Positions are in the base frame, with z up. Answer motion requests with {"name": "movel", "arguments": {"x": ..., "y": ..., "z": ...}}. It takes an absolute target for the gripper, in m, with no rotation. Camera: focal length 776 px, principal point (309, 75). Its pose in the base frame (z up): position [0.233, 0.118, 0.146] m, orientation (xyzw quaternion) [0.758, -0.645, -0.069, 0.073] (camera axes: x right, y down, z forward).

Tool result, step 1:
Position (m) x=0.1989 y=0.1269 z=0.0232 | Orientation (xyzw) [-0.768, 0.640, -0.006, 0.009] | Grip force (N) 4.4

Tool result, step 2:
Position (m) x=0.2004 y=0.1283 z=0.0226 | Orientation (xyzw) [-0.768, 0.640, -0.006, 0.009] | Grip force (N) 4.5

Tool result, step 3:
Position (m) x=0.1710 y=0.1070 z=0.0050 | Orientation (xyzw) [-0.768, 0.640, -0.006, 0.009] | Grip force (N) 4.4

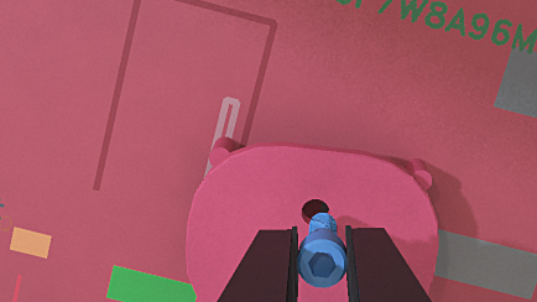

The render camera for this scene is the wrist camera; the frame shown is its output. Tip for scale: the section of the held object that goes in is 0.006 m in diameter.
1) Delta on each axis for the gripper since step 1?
x=-0.0279 y=-0.0199 z=-0.0182
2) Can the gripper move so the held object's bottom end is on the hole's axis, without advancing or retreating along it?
{"name": "movel", "arguments": {"x": 0.1715, "y": 0.1087, "z": 0.0050}}
